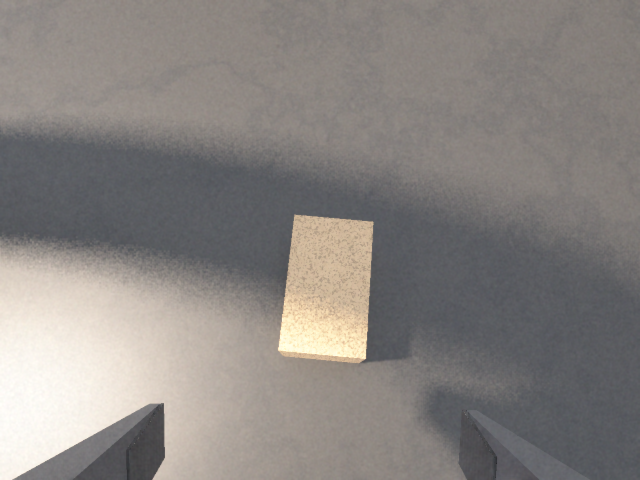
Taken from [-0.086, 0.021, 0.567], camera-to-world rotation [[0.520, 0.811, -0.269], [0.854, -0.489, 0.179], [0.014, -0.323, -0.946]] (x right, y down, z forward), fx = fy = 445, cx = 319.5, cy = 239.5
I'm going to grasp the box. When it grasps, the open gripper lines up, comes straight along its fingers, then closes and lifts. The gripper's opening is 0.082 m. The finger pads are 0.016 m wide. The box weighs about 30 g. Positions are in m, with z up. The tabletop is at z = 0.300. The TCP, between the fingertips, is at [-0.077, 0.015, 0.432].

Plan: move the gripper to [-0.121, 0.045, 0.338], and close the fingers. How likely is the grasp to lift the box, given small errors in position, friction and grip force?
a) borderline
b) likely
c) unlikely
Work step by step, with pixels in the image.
Open fingertips: [239, 302] and [397, 305]
Their height above the table: 0.038 m
Way in: clear.
The fingers overlap it by 0.003 m from their tips.
Width at the pads: 0.044 m
Once gripped, the pads press on it about 10° from head-on.
Weight: about 30 g
Center of mass: [327, 290]
The pads can hold that.
Answer: b

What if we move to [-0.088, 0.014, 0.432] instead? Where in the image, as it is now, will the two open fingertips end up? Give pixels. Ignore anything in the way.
[145, 395] and [433, 400]

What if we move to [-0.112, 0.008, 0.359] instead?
[169, 353] and [350, 357]

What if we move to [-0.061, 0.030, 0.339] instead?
[270, 426] and [443, 429]

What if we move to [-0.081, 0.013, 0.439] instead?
[143, 420] and [452, 427]

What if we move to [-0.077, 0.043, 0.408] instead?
[261, 378] and [502, 383]
